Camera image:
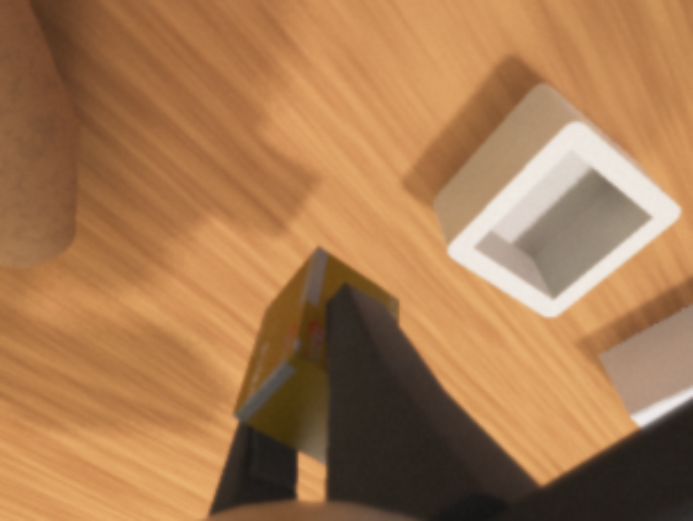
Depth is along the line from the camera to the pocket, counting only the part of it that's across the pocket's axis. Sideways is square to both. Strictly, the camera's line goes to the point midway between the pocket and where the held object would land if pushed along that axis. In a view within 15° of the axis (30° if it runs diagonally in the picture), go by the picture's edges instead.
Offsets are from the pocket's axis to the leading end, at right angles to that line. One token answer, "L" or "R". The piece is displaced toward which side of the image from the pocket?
L
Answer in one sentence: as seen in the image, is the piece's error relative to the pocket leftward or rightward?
Its error is leftward.
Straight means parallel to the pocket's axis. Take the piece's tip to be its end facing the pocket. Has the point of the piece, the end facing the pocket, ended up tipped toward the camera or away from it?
Away from it
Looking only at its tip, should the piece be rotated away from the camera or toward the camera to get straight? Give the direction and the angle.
Toward the camera, 5°
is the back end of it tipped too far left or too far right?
left
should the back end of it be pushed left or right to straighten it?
right
